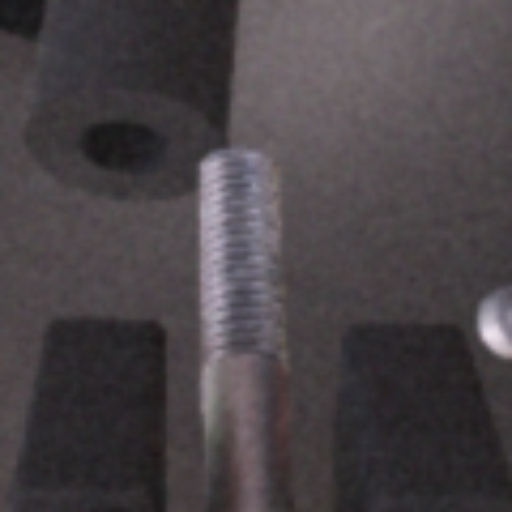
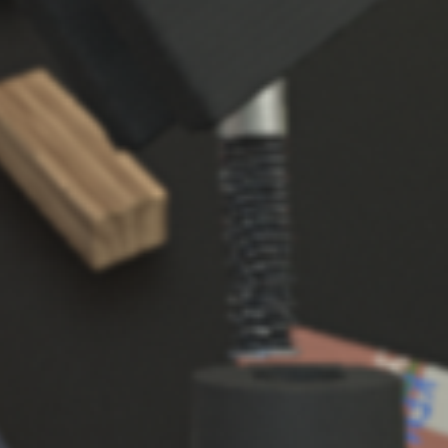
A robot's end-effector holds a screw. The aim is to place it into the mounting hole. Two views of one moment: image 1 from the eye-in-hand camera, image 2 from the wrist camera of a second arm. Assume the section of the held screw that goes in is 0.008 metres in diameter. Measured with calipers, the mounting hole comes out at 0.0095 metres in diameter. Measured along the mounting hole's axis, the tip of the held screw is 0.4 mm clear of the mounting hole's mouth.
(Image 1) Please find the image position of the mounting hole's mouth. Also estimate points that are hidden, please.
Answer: [125, 148]

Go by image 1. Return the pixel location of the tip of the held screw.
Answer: [238, 167]

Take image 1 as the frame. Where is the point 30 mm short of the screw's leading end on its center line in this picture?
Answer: [247, 450]

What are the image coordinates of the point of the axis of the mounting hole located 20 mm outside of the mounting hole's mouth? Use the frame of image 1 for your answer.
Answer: [101, 327]

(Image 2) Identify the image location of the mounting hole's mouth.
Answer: [297, 375]

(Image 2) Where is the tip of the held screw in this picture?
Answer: [266, 356]

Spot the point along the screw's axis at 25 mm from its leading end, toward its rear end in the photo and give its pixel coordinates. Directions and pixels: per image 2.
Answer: [249, 114]

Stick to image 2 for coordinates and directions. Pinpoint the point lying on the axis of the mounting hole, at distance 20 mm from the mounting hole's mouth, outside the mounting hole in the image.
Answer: [288, 163]

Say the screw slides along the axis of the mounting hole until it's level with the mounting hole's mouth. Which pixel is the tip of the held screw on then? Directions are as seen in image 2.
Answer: [266, 360]

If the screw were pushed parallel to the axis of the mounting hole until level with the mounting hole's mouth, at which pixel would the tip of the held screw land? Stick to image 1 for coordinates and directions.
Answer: [239, 163]

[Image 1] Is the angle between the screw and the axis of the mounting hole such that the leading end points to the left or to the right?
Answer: Left

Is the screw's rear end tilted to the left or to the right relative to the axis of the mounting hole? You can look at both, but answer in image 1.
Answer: Right

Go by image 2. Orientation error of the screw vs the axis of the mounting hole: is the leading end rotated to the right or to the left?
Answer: Right

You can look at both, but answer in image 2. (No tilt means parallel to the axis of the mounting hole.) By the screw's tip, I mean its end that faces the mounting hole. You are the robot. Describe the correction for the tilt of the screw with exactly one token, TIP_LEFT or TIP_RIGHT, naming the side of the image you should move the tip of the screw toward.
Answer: TIP_LEFT
